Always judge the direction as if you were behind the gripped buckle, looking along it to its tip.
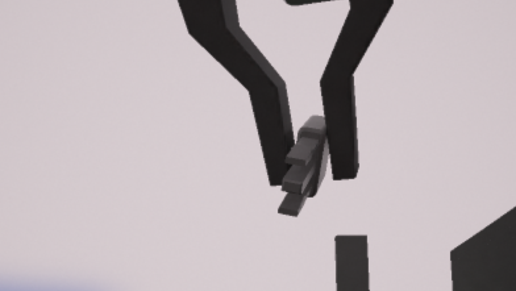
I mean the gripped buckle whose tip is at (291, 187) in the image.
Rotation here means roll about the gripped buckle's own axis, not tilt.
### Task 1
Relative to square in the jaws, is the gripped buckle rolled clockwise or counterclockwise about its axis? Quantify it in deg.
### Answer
counterclockwise, 17°
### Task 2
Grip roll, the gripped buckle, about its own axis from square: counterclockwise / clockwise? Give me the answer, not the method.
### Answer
counterclockwise
